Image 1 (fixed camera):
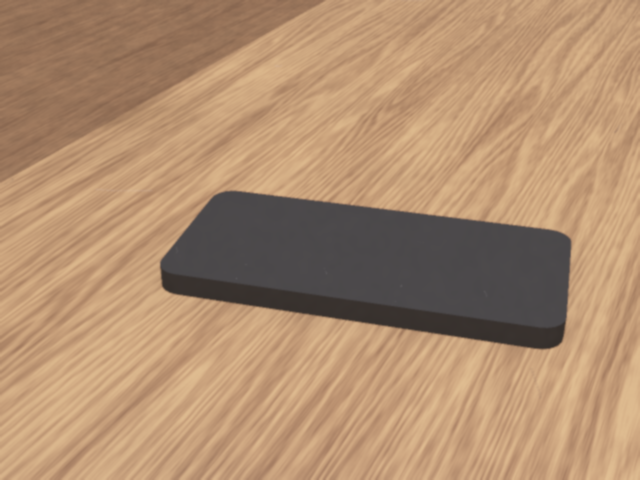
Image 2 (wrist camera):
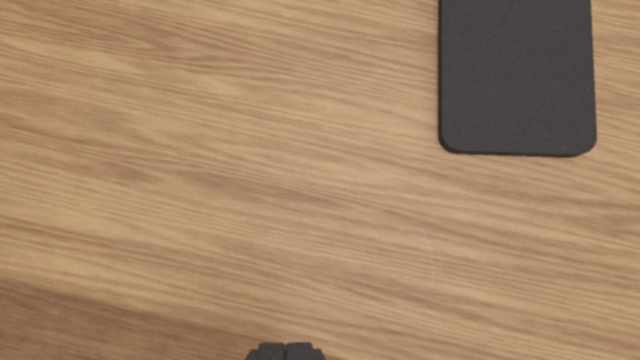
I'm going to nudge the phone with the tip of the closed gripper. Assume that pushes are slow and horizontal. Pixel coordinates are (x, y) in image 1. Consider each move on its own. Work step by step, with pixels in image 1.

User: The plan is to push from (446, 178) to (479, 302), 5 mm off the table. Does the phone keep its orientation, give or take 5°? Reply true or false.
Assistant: Center of mass: (369, 260)
Looking along the push, its line passes 38 mm left of the center of mass.
Pushing on the left turns it clockwise.
Answer: false

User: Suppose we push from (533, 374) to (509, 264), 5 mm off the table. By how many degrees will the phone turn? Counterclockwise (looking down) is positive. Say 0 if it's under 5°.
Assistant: Center of mass: (369, 260)
Looking along the push, its line passes 54 mm right of the center of mass.
Pushing on the right turns it counterclockwise.
Answer: 32

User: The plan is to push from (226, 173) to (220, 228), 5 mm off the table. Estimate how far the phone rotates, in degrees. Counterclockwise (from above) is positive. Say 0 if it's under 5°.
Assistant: Center of mass: (369, 260)
Looking along the push, its line passes 59 mm right of the center of mass.
Pushing on the right turns it counterclockwise.
Answer: 16

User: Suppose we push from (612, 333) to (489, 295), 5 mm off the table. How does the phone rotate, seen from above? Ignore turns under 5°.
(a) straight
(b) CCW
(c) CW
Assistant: Center of mass: (369, 260)
The line of the push goes through the center of mass.
That leaves almost no lever to turn it.
Answer: a
